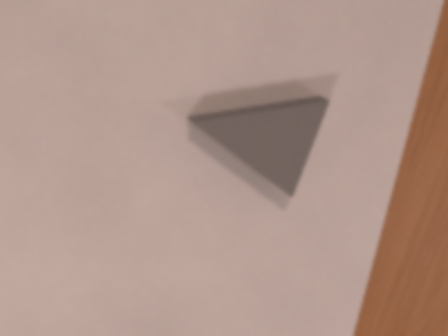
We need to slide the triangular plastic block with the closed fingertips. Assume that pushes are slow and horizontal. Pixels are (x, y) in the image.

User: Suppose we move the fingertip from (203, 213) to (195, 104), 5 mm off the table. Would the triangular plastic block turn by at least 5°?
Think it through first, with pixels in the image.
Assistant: In the image, it goes mostly up.
The center of mass is at (267, 138).
The push's line passes left of the center of mass.
Pushing up, left of the center of mass, turns it clockwise.
Answer: Yes
